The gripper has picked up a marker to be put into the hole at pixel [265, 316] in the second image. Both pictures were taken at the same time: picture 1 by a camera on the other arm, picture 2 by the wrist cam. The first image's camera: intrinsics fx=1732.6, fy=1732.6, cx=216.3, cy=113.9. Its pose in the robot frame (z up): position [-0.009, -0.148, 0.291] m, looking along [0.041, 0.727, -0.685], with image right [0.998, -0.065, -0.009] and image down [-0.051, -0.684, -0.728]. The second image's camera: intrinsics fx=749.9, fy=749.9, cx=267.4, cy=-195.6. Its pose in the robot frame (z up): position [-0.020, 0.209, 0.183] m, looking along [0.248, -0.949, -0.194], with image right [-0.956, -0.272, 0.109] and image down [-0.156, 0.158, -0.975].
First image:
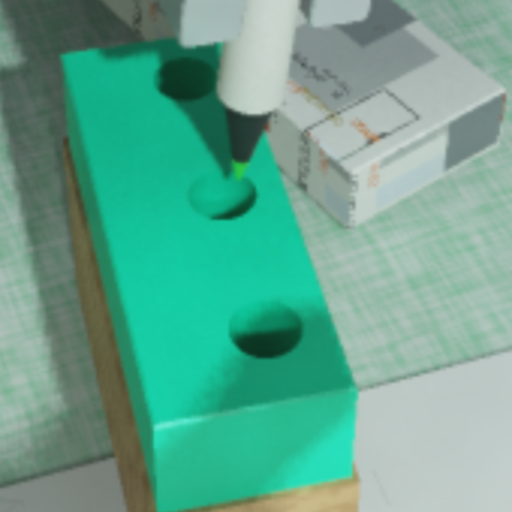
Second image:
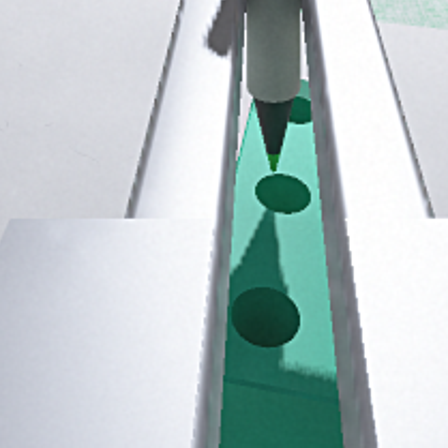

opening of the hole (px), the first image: (185,79)
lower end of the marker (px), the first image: (238,177)
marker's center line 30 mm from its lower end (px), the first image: (257,46)
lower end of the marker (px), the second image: (273,170)
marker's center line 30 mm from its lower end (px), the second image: (273,43)
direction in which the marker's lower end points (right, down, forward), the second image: [0.00, 0.98, 0.19]
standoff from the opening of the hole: 5 mm
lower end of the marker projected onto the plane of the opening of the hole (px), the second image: (271,188)
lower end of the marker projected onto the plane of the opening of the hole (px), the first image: (238,195)
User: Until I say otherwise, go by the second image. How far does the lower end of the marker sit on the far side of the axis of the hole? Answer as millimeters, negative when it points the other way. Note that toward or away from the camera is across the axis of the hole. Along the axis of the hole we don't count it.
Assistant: 32
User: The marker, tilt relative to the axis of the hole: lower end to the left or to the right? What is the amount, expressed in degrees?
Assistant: right, 6 degrees
